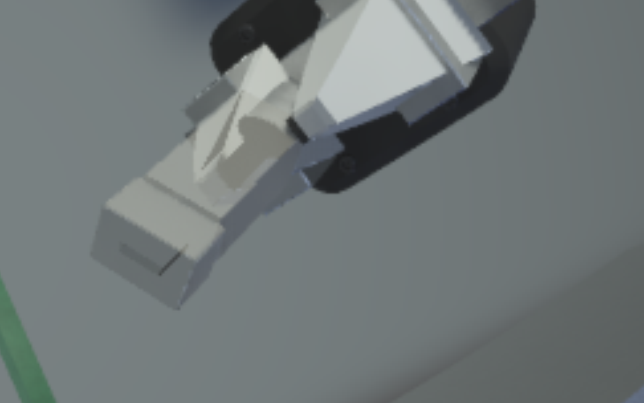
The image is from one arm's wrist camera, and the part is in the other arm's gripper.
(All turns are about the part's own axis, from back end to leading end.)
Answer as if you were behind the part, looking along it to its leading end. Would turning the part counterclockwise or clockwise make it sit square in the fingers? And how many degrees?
counterclockwise, 29.3 degrees
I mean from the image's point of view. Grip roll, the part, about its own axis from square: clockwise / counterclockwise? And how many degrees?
counterclockwise, 29.3 degrees
